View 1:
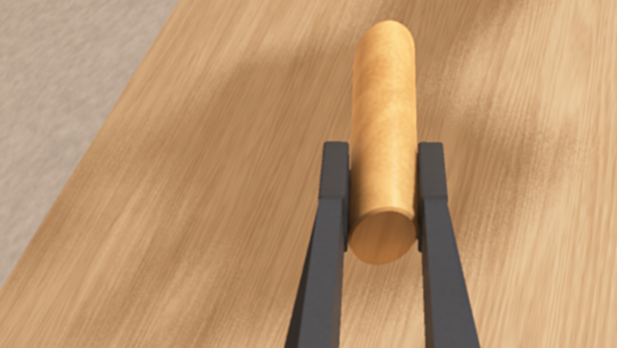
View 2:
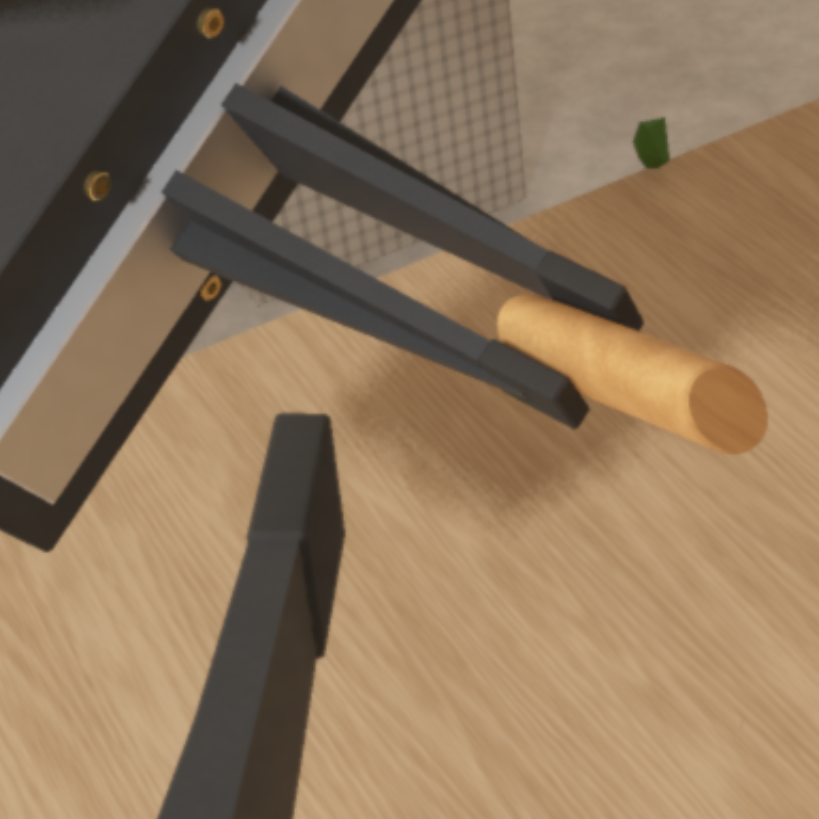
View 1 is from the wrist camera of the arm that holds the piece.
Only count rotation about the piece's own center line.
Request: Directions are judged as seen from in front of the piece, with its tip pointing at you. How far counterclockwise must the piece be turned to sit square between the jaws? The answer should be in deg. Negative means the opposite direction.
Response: -8
